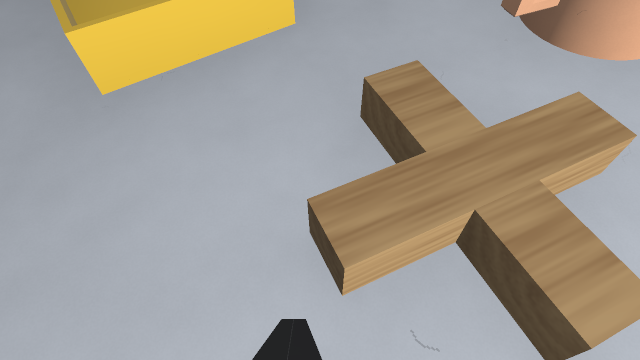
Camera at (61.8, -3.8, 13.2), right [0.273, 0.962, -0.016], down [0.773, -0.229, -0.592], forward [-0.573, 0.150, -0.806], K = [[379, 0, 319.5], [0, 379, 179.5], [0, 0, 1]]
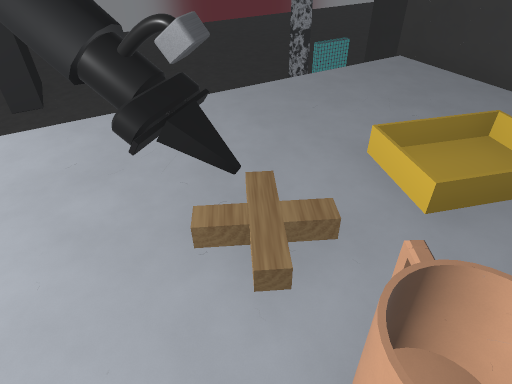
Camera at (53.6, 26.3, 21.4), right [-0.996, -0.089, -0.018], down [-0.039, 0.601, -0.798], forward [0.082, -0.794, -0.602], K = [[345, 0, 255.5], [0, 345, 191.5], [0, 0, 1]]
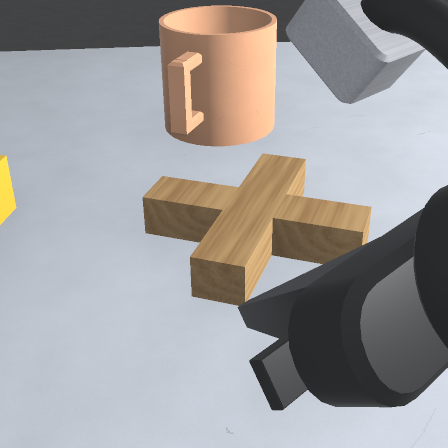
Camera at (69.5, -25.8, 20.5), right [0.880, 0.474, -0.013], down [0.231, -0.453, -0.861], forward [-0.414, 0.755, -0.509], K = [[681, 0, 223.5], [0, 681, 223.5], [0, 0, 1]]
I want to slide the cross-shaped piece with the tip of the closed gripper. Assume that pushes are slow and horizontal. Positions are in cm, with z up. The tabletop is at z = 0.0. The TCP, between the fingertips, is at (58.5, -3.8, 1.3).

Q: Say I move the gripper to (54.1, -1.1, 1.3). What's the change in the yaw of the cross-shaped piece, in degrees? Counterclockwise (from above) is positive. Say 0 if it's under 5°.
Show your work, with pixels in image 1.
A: The push goes from (294, 330) to (337, 192).
In image 1, it goes mostly up.
The center of mass is at (471, 184).
The push's line passes left of the center of mass.
Pushing up, left of the center of mass, turns it clockwise.
Answer: -16

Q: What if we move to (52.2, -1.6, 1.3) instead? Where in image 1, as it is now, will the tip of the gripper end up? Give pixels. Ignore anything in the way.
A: (312, 159)
